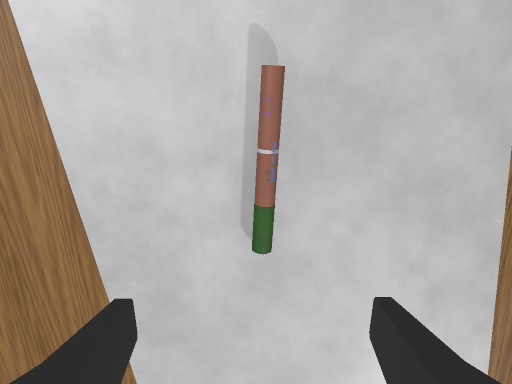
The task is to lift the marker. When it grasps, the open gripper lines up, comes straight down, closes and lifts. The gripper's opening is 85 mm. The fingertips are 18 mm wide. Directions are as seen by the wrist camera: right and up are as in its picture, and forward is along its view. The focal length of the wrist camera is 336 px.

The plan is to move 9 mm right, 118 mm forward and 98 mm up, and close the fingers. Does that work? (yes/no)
yes

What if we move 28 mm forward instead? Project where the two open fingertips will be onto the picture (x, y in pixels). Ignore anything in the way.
[158, 293] and [349, 292]

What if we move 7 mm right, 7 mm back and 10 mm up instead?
[149, 296] and [399, 295]

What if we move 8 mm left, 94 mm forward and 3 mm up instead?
[175, 257] and [307, 256]

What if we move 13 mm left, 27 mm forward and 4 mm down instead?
[128, 303] and [321, 302]

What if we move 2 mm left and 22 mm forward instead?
[149, 298] and [349, 297]

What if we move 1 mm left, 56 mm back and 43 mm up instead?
[26, 203] and [463, 202]
